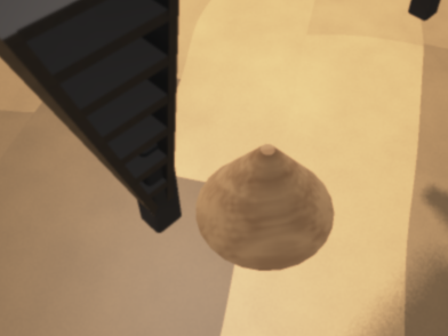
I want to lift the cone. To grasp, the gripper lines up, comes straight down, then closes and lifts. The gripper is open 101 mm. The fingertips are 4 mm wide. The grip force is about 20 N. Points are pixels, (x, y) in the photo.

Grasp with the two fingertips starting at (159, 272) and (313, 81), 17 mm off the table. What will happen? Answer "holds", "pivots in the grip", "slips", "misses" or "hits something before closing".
slips
